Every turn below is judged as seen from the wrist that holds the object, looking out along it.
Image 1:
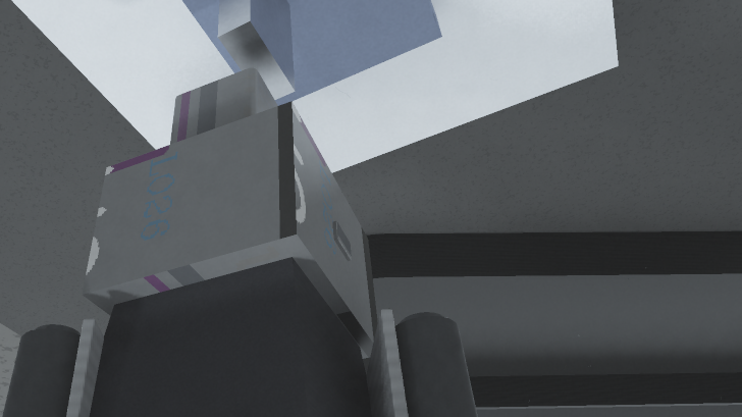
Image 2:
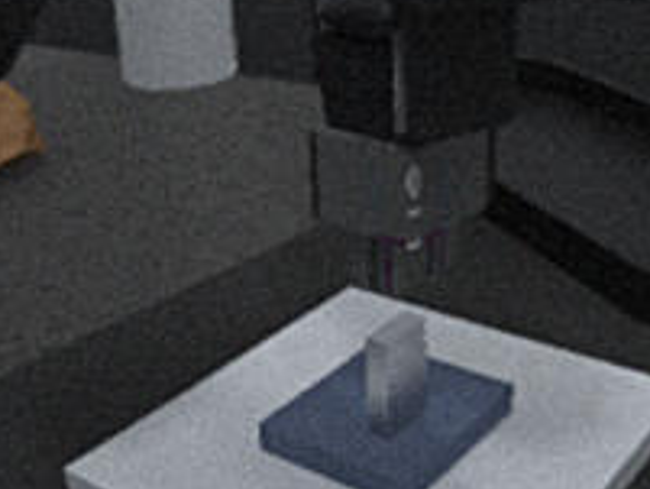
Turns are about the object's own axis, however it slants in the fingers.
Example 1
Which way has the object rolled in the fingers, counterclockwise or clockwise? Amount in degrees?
23° counterclockwise
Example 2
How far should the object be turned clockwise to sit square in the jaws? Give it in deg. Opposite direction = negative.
23
